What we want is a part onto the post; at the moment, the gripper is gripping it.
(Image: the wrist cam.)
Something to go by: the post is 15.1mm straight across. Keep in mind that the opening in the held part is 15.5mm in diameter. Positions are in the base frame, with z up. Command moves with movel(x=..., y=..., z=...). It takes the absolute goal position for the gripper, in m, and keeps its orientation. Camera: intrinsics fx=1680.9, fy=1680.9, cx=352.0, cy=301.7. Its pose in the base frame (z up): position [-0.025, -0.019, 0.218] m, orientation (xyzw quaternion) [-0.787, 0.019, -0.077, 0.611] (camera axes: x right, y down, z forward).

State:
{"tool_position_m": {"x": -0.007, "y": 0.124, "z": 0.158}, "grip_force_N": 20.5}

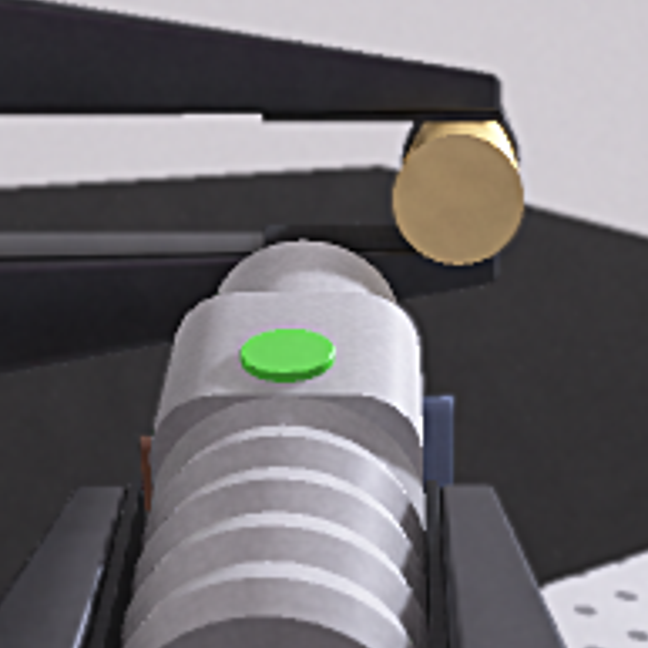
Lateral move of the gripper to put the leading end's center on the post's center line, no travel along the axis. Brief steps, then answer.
Now at {"x": -0.007, "y": 0.124, "z": 0.158}
Move by {"x": 0.016, "y": -0.002, "z": 0.016}
x: -0.007 + 0.016 = 0.009
y: 0.124 - 0.002 = 0.122
z: 0.158 + 0.016 = 0.174
Answer: movel(x=0.009, y=0.122, z=0.174)
